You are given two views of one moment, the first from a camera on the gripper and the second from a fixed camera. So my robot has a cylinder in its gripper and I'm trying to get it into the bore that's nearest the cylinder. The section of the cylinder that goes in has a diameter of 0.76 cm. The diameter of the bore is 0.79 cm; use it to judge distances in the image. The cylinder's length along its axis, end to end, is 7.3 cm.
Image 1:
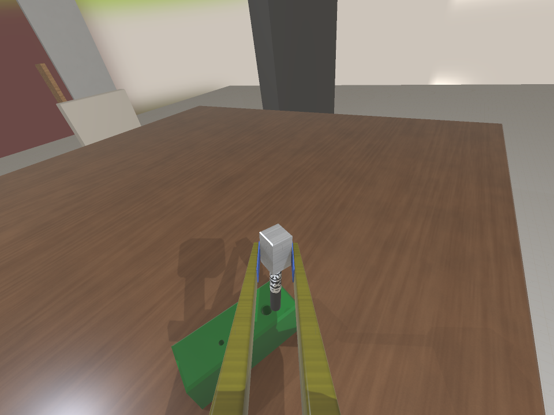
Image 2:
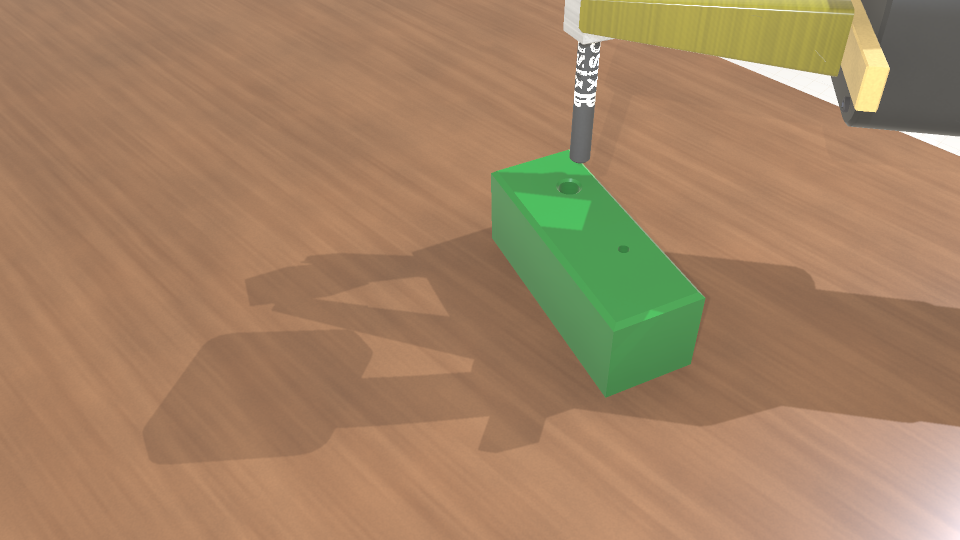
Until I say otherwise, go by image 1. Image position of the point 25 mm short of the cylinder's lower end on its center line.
(275, 286)
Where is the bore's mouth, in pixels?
(266, 309)
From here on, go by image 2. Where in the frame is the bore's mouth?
(569, 186)
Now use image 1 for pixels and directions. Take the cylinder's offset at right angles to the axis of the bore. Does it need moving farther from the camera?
Yes.
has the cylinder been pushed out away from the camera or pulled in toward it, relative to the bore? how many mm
pulled in toward the camera, 4.2 mm
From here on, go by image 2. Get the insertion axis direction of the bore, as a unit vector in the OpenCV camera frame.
[0.02, 0.72, 0.69]
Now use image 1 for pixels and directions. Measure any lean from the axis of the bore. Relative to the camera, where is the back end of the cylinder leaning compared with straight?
Toward the camera
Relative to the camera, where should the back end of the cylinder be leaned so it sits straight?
Away from the camera
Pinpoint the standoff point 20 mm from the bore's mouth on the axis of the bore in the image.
(262, 294)
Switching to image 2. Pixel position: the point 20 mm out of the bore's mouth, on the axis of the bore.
(571, 141)
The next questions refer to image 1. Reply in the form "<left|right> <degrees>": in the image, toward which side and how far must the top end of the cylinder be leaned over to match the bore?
left 6
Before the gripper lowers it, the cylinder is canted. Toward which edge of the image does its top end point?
Right
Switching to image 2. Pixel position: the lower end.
(579, 159)
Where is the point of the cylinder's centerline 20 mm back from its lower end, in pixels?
(583, 110)
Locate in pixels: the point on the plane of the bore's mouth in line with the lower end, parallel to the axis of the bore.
(578, 174)
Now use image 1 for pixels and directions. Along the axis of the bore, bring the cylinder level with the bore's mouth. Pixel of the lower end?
(276, 312)
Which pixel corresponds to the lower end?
(275, 306)
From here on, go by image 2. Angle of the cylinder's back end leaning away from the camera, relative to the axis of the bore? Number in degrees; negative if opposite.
7
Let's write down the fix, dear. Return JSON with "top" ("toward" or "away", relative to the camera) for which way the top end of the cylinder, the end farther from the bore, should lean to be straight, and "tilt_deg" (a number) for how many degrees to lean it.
{"top": "toward", "tilt_deg": 7}
